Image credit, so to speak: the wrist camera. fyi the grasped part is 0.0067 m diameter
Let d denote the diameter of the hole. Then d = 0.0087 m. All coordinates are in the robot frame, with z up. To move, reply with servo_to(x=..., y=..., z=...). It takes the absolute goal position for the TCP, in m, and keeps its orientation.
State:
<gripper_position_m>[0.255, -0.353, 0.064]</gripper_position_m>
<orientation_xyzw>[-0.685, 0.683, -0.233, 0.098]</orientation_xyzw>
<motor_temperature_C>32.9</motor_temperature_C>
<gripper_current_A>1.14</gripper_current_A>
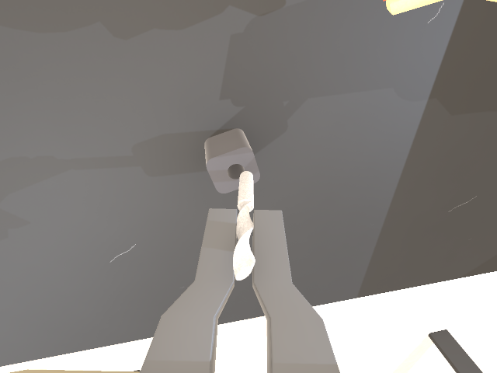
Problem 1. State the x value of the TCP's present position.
0.255 m
